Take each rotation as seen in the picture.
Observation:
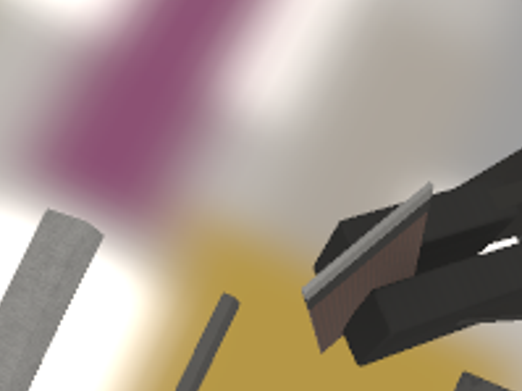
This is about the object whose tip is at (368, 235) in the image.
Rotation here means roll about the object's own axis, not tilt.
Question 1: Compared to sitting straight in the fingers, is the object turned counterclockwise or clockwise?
Counterclockwise
